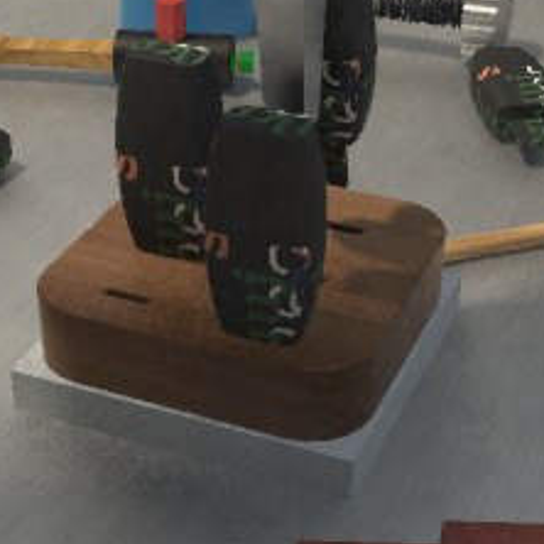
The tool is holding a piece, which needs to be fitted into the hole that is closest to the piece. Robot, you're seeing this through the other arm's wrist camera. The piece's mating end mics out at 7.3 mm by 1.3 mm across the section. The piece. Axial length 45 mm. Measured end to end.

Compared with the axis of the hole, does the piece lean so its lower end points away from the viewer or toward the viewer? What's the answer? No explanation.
away
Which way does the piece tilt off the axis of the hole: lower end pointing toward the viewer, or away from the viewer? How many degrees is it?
away, 15°
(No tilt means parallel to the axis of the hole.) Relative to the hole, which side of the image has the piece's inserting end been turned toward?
Right
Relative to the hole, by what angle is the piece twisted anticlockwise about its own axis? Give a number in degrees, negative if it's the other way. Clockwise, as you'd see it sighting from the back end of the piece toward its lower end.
-2
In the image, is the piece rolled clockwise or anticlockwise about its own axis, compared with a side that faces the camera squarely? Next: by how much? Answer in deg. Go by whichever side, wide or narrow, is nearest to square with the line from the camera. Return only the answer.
clockwise, 25°
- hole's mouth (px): [339, 226]
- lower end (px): [328, 182]
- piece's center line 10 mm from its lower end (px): [324, 135]
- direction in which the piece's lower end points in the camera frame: [0.14, 0.64, 0.76]
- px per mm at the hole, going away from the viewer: 2.9
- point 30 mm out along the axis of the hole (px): [348, 57]
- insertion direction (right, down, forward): [0.02, 0.81, 0.58]
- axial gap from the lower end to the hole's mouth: 8.1 mm
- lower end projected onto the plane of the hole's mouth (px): [326, 224]
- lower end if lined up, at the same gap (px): [341, 184]
